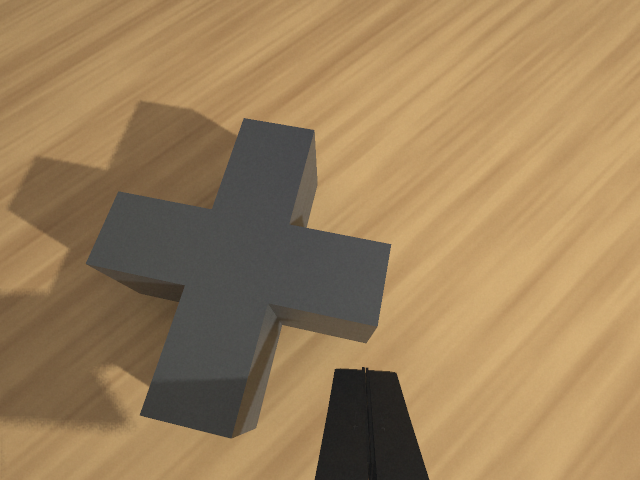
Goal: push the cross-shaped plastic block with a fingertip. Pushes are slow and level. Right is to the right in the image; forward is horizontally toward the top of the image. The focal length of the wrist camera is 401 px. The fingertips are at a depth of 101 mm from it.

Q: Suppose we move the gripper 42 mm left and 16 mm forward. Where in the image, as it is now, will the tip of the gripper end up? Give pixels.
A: (204, 315)

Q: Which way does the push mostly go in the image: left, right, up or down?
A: left

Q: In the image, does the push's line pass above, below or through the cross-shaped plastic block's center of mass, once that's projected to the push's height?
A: Below it

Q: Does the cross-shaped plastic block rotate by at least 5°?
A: Yes

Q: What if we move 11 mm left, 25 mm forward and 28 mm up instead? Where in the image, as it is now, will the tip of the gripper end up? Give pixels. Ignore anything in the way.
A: (318, 250)
